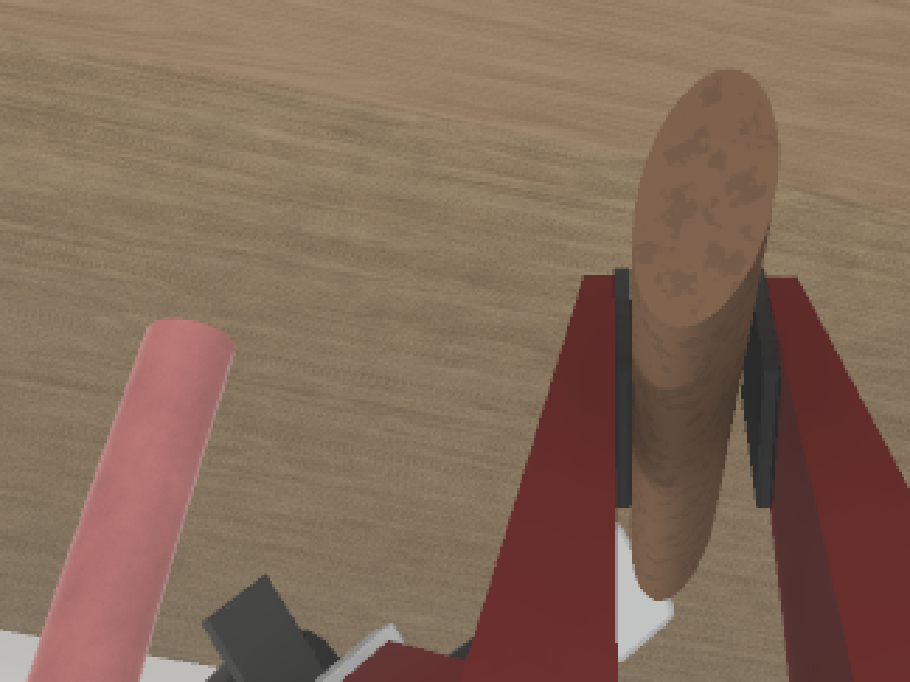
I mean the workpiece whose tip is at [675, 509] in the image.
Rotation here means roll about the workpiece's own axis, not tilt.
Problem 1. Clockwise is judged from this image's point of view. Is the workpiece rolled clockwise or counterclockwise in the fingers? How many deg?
16 degrees clockwise
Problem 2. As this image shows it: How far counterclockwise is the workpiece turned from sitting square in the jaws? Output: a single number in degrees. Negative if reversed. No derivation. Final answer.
-16
